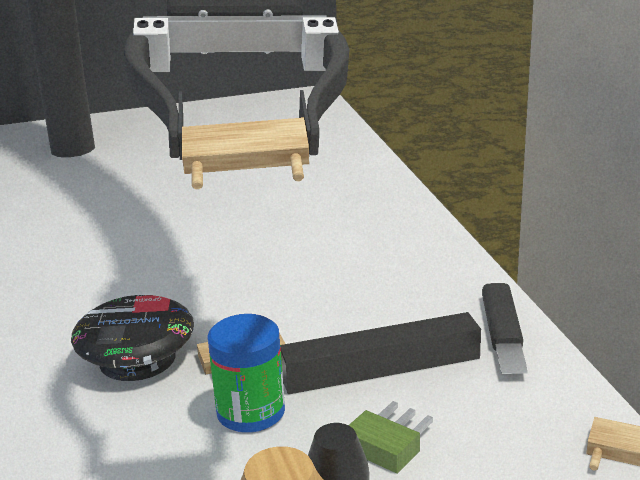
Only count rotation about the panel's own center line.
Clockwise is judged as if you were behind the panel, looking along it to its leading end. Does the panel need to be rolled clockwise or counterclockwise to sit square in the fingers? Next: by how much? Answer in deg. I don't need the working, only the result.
4° counterclockwise

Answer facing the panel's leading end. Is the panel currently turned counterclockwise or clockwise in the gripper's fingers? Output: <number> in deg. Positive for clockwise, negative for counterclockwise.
-4

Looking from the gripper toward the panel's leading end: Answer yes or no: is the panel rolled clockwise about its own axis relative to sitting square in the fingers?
yes
